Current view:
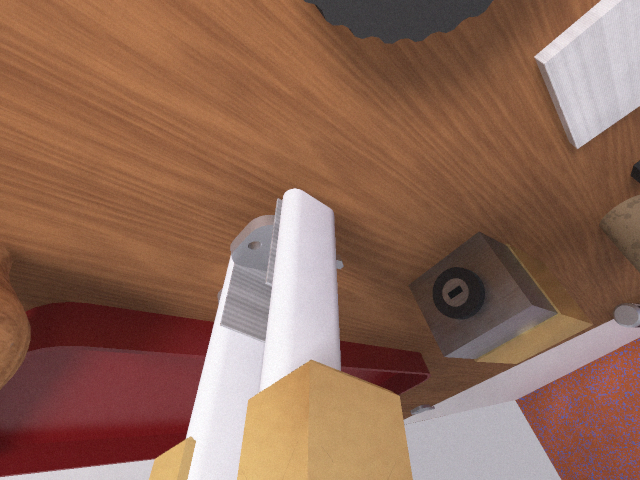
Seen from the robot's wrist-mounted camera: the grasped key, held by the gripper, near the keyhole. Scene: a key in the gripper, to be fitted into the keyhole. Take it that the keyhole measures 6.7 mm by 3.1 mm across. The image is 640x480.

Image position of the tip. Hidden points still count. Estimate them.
(341, 264)
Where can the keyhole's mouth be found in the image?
(455, 292)
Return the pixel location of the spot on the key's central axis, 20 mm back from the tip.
(296, 252)
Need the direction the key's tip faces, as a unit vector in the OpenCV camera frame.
[0.74, 0.24, 0.63]
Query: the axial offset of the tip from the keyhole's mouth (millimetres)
60 mm
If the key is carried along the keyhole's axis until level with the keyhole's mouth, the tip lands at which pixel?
(435, 290)
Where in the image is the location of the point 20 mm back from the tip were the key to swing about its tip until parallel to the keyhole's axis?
(296, 252)
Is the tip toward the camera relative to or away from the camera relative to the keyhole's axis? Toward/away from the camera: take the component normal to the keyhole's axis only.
Away
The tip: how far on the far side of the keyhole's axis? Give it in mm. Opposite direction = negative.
10
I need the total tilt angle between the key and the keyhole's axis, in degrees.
0°
